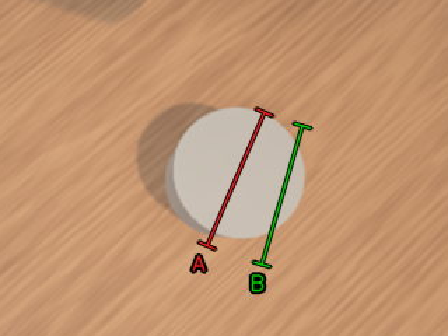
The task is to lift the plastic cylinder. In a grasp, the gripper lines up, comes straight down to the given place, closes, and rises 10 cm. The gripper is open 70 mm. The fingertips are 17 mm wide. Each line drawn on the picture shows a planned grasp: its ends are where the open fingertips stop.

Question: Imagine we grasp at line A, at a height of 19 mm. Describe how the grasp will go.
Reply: It's held firmly, and lifts cleanly.
